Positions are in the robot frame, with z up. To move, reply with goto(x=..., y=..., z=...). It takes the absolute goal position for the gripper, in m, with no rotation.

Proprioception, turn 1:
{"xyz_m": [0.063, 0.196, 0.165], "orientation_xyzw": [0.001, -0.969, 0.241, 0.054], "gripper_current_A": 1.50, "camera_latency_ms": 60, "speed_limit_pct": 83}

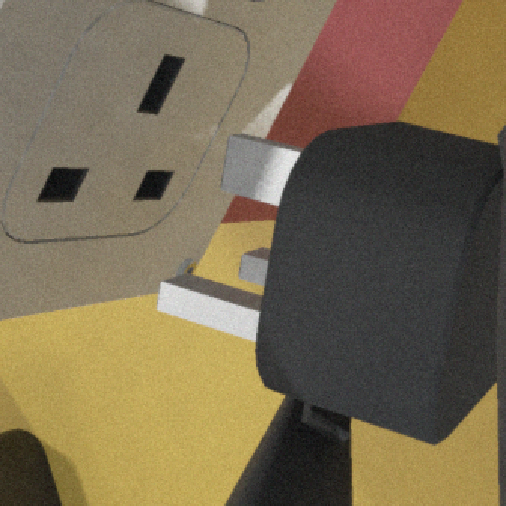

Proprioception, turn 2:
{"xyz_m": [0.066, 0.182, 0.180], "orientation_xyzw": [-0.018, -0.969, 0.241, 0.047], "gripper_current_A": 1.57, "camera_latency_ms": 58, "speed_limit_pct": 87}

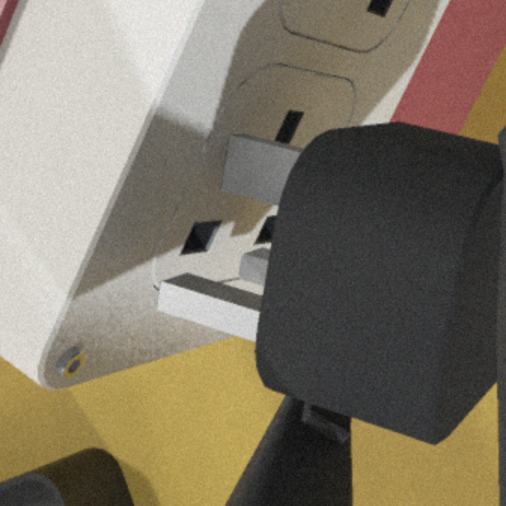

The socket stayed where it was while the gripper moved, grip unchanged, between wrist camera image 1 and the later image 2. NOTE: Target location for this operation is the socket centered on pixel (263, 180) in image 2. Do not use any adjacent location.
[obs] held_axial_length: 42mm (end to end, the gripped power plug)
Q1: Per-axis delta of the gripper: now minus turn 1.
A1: [0.003, -0.014, 0.015]
